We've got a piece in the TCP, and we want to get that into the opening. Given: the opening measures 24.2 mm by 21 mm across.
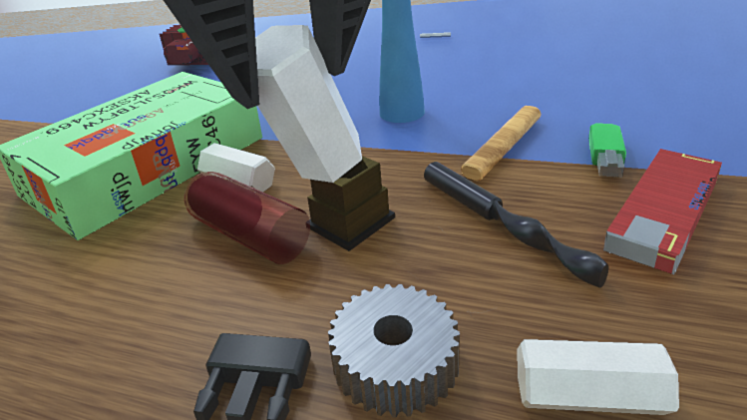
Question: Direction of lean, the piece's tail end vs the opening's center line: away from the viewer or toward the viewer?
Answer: Toward

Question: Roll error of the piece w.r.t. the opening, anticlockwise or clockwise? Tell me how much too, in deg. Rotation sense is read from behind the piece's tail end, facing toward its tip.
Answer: 14 degrees clockwise

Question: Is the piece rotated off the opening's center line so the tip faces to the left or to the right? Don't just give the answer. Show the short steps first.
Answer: Tip at (331, 158)
30 mm back along its center line: (295, 89)
If it were straight, that would be at (320, 69)
The difference has a component of 27.0 px to the left
At about 3.46 px/mm, that's 27.0 / 3.46 = 7.8 mm
Its tail end leans asin(7.8 / 30) = 15° that way, so its tip points to the right
Answer: Right

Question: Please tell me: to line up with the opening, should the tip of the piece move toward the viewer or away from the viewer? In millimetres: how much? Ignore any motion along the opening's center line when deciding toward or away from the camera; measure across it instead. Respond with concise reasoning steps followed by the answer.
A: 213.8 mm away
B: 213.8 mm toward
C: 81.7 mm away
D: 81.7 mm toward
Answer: Tip at (331, 158), opening at (344, 166)
Gap along the axis ≈ 51.7 mm
Pushed straight in, it lands at (347, 280)
Its miss has a component of 110.3 px toward the viewer
Scale that way ≈ 1.35 px/mm
Offset = 110.3 / 1.35 = 81.7 mm
Answer: C
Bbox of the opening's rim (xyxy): [322, 155, 367, 178]
